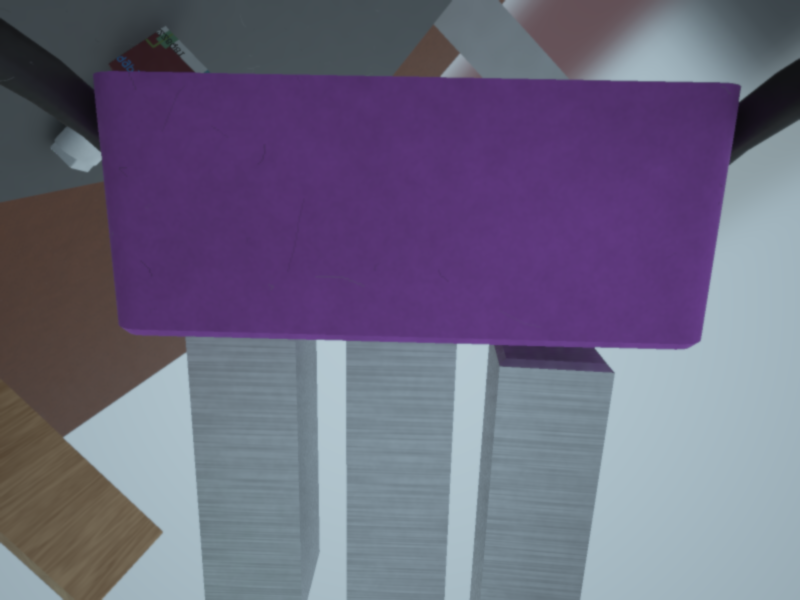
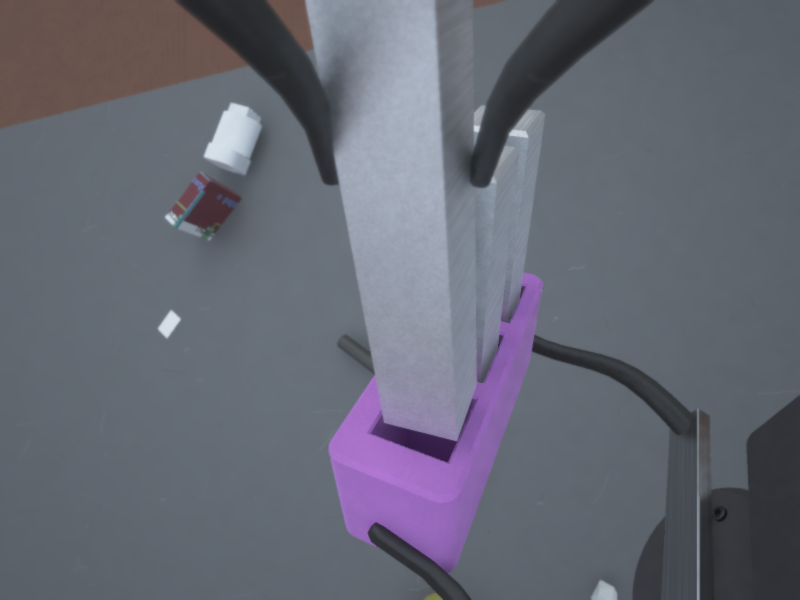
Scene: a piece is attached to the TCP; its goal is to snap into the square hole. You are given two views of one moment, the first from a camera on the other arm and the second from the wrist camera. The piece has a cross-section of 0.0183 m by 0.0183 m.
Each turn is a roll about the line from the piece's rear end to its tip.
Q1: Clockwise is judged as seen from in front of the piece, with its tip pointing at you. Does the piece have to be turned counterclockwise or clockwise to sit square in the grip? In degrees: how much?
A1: 20.4° clockwise
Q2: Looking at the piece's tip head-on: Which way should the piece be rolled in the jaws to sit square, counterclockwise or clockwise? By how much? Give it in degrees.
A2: 20.4° clockwise
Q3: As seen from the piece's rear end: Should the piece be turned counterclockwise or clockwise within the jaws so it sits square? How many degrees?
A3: 20.4° counterclockwise
